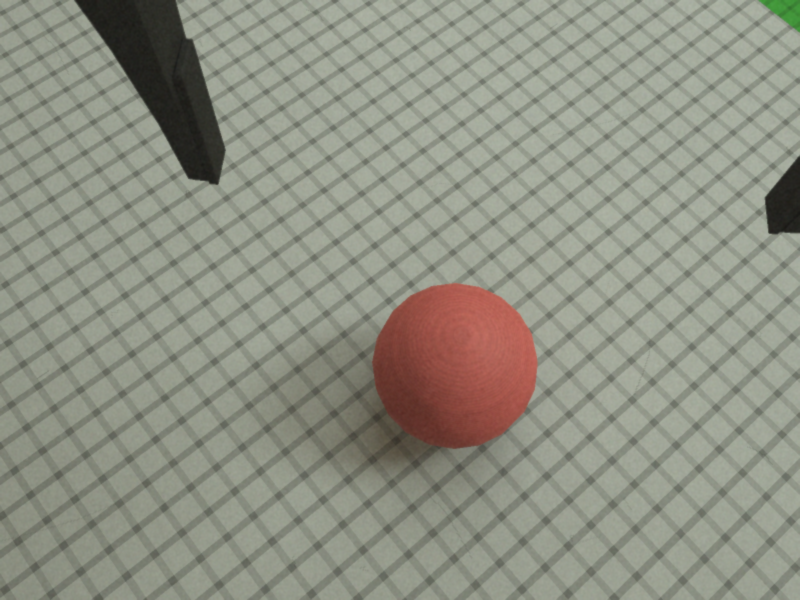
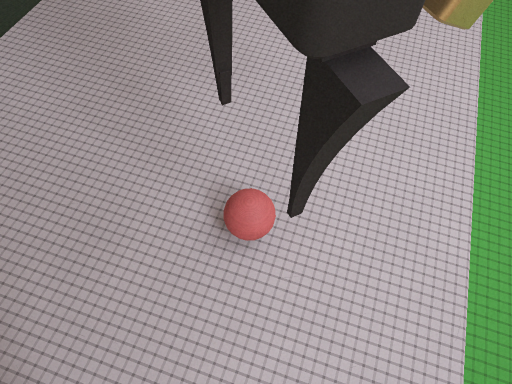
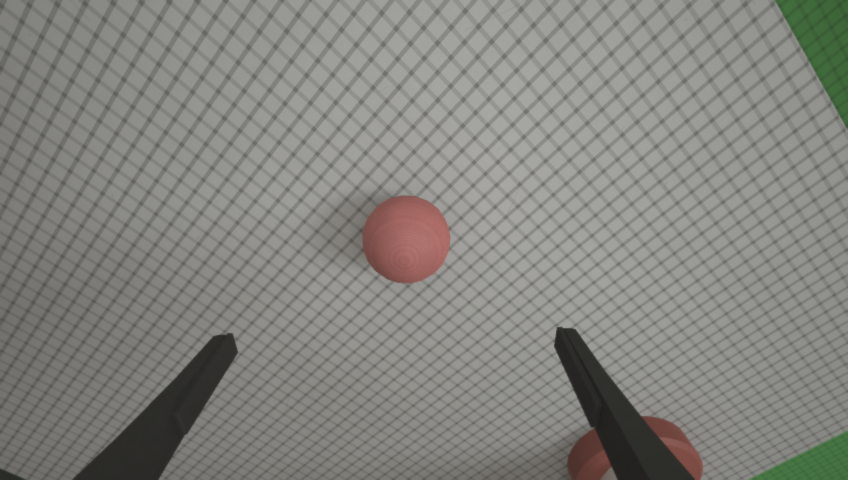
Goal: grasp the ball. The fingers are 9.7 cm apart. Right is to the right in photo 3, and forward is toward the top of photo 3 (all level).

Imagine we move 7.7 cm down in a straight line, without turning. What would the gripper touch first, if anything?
Nothing
